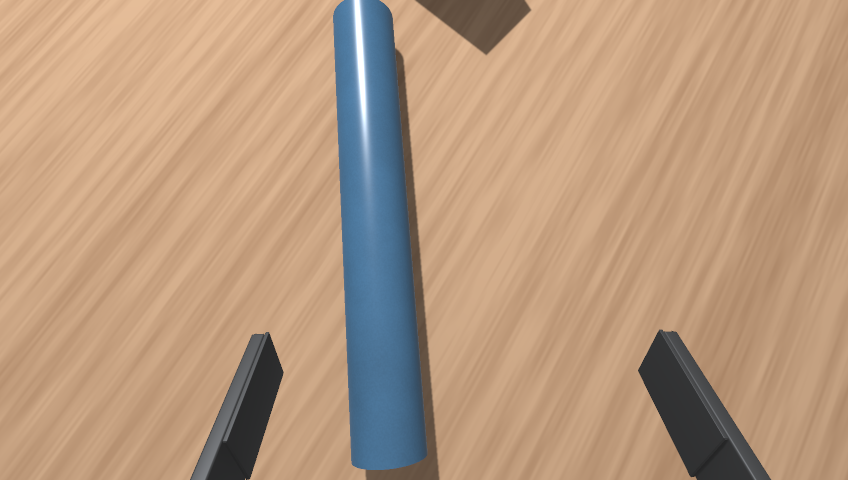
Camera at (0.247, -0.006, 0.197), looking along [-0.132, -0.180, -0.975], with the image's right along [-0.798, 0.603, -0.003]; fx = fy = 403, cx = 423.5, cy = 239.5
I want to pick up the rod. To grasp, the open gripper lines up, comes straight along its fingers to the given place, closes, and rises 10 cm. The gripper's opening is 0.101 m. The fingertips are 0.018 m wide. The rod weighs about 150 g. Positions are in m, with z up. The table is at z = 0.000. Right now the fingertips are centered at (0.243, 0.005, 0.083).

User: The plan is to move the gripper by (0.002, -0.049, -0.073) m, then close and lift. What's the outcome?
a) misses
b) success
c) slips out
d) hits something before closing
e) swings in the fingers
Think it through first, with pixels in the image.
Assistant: Open fingertips: (272, 262) and (487, 260)
Their height above the table: 0.011 m
Way in: clear.
The fingers overlap it by 0.042 m from their tips.
Width at the pads: 0.032 m
Once gripped, the pads press on it about 5° from head-on.
Weight: about 150 g
Center of mass: (374, 211)
The pads can hold that.
Answer: b

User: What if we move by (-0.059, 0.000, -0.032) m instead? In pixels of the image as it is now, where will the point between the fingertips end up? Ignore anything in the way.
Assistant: (578, 248)

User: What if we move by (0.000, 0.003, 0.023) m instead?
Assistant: (481, 370)

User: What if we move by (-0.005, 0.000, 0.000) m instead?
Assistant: (477, 339)

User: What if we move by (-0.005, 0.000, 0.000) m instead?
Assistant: (476, 340)
